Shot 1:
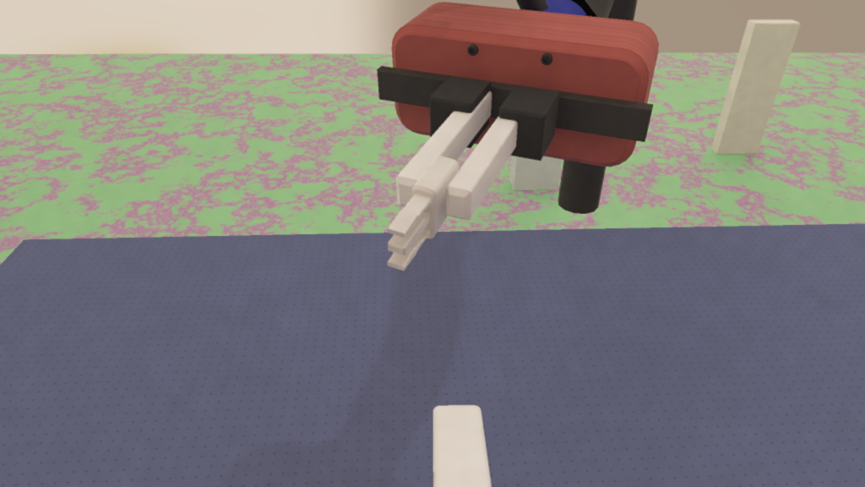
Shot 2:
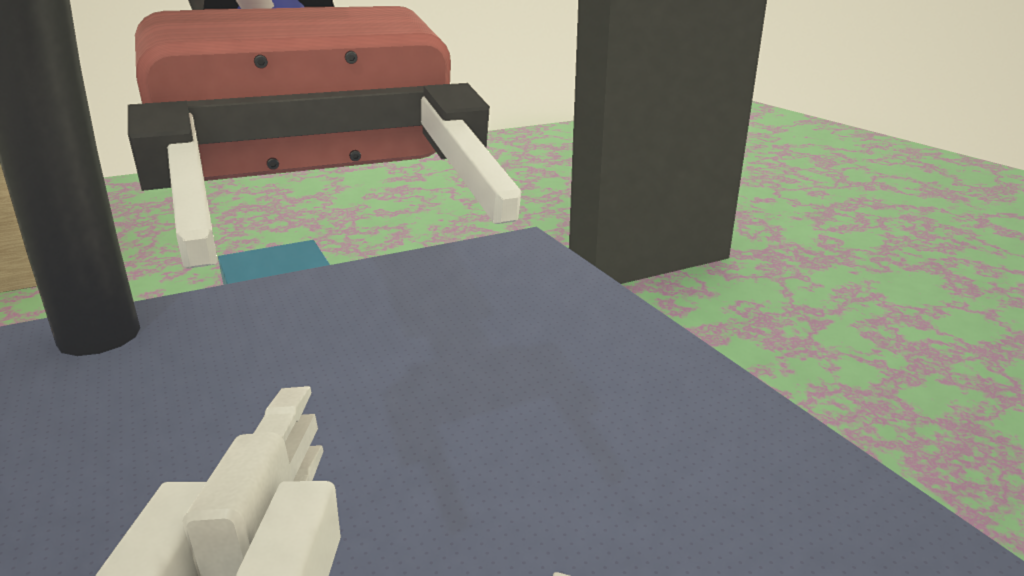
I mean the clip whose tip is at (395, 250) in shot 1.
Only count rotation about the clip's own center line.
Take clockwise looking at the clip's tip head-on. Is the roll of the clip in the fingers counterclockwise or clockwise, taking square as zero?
clockwise

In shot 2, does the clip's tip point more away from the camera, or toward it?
away

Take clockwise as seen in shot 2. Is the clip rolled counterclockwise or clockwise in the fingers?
counterclockwise
